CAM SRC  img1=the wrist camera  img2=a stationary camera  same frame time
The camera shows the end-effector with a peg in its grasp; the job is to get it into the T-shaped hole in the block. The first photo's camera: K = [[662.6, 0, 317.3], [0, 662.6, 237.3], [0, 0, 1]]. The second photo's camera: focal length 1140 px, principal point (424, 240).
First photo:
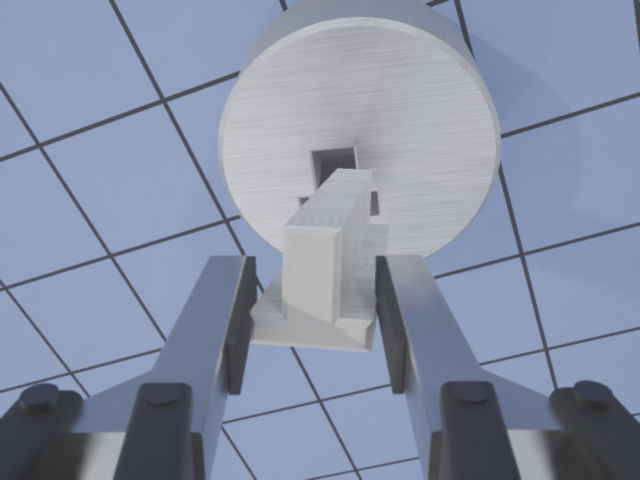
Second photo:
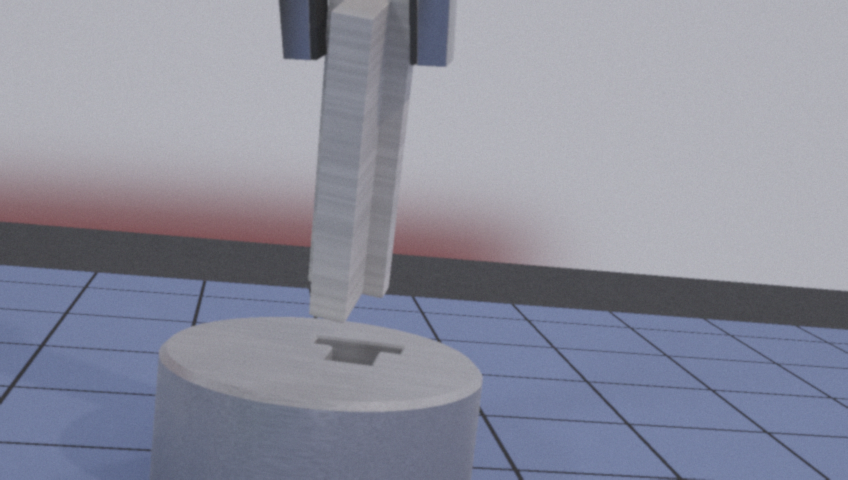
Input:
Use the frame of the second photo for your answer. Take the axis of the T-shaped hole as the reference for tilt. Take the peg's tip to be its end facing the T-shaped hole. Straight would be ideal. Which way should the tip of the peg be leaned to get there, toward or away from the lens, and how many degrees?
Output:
Toward the lens, 21°
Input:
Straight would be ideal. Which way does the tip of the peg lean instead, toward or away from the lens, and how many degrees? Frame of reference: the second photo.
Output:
Away from the lens, 21°
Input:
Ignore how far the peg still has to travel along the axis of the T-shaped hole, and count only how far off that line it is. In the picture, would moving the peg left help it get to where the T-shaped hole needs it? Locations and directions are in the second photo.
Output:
No
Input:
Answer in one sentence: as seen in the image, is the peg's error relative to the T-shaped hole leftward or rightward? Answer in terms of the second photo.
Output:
Its error is leftward.
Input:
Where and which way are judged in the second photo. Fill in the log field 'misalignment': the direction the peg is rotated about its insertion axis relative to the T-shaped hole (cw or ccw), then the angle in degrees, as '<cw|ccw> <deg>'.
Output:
cw 7
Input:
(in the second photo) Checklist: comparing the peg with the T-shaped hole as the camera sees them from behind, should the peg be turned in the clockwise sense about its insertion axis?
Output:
No
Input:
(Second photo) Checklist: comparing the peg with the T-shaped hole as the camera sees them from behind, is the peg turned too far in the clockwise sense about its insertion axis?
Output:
Yes
